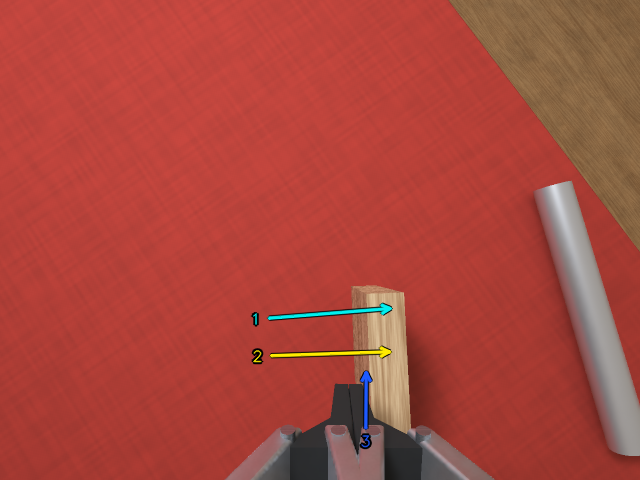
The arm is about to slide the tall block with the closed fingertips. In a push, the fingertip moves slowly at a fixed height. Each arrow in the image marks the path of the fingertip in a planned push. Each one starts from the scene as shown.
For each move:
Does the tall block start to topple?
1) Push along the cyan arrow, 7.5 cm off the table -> Yes.
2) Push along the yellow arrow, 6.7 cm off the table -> Yes.
